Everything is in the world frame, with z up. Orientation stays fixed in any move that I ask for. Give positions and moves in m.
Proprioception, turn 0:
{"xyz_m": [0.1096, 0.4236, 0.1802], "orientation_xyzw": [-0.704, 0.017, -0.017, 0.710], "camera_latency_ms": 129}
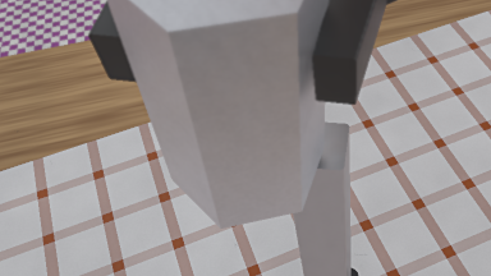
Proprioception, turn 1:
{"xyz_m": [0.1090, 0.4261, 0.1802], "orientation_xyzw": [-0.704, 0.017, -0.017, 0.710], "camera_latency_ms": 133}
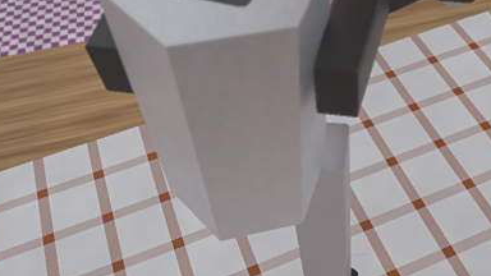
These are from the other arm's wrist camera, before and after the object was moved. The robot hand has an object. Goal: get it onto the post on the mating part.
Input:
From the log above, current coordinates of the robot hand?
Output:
[0.1090, 0.4261, 0.1802]
